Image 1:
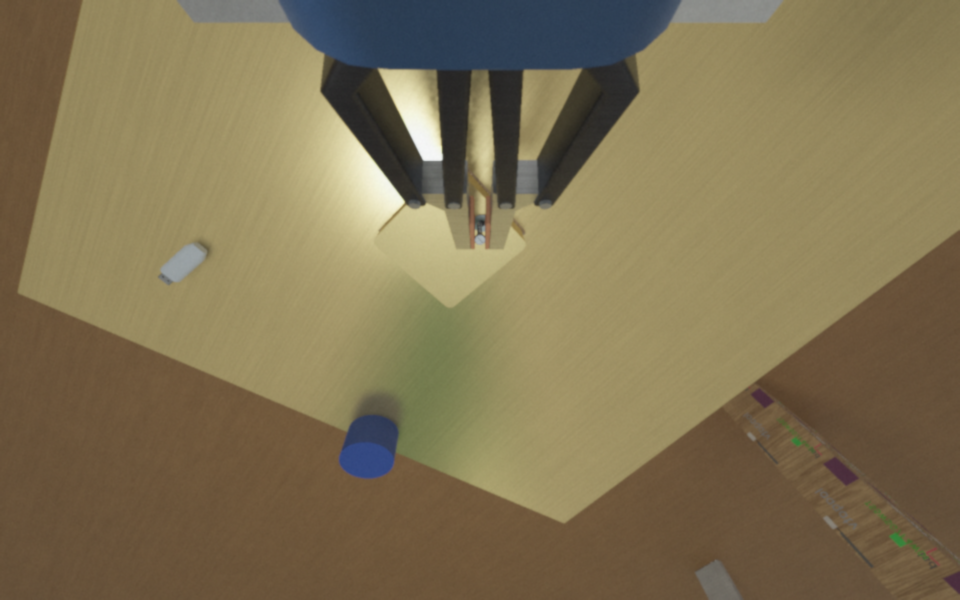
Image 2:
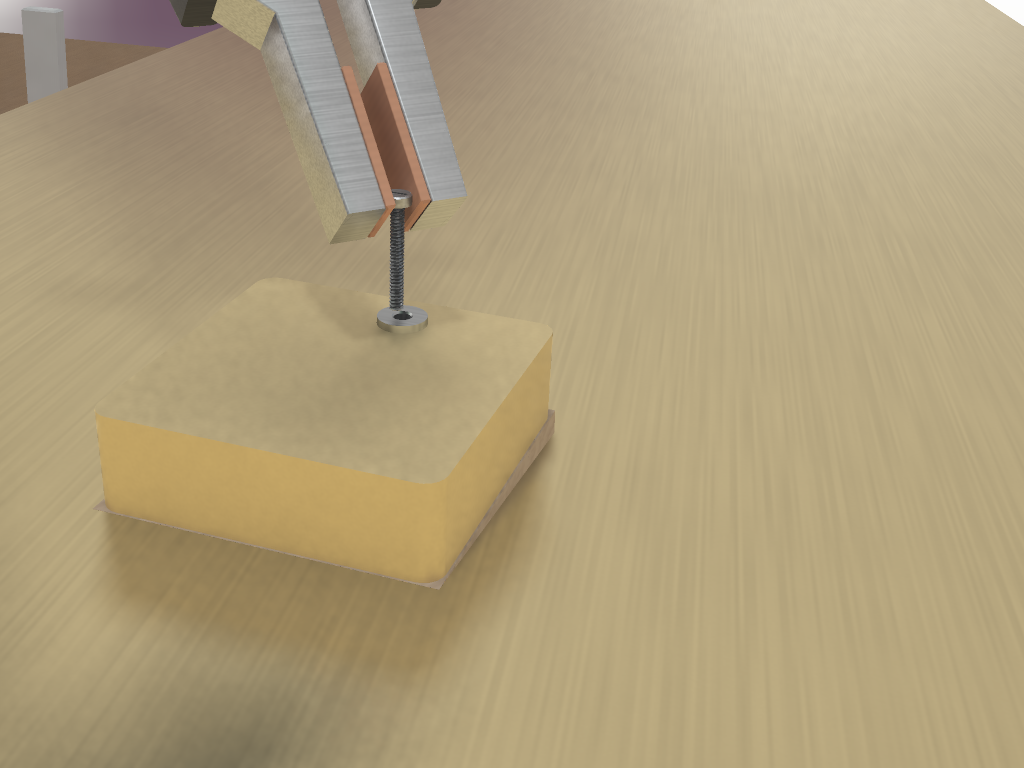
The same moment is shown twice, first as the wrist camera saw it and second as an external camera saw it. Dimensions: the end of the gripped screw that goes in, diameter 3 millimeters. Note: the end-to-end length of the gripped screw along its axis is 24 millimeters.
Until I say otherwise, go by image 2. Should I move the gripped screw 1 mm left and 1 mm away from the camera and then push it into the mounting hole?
No. That move goes the wrong way. Move the gripped screw 1 mm right and 1 mm away from the camera. Then push it straight in.
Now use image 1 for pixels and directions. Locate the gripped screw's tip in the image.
(479, 224)
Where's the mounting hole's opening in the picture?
(481, 223)
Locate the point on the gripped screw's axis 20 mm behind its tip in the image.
(479, 237)
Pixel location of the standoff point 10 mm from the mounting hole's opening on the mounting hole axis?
(481, 229)
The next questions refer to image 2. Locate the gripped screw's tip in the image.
(396, 308)
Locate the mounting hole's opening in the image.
(402, 315)
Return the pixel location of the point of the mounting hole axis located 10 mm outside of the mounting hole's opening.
(402, 270)
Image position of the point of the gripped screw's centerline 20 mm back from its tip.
(397, 214)
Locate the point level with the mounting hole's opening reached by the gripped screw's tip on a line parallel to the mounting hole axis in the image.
(396, 316)
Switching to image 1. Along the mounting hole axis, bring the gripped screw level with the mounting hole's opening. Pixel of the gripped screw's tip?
(479, 223)
